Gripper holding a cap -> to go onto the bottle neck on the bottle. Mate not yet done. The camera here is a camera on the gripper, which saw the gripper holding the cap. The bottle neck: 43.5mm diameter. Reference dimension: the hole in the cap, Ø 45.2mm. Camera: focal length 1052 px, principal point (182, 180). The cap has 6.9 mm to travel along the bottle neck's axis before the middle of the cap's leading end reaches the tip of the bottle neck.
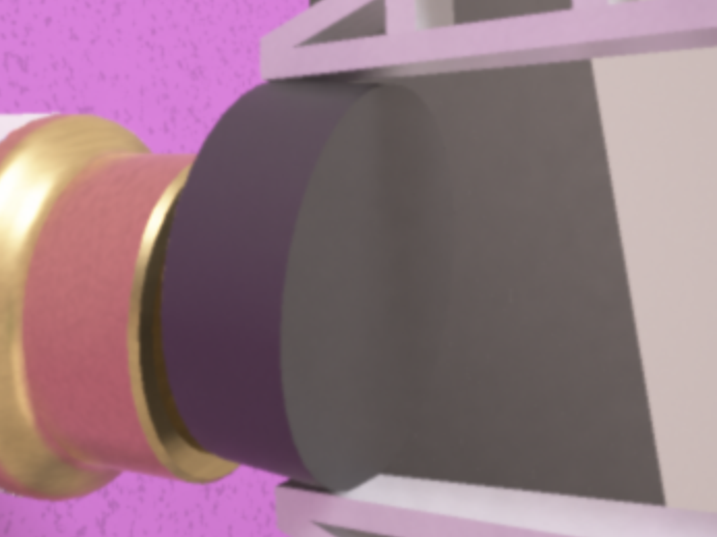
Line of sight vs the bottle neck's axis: 61°

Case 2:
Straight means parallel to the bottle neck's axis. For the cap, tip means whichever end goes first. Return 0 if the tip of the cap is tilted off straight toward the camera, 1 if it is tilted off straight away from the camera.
1

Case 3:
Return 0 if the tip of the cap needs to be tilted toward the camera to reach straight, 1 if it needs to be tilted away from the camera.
0
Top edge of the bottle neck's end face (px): (238, 160)
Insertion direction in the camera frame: [-0.85, -0.01, 0.53]

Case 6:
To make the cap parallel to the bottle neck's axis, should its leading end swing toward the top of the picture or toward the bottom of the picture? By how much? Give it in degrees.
5° down

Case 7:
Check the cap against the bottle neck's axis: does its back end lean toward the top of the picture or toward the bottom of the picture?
Down
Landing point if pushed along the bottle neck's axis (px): (224, 267)
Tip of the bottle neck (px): (227, 316)
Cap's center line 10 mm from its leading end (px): (342, 281)
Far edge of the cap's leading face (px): (351, 279)
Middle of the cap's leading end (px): (271, 270)

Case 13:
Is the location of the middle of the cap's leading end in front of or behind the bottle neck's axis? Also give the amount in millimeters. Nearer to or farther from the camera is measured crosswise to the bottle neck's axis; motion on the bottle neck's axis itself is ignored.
1.7 mm in front

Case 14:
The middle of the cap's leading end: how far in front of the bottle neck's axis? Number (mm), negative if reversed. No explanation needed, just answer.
1.7
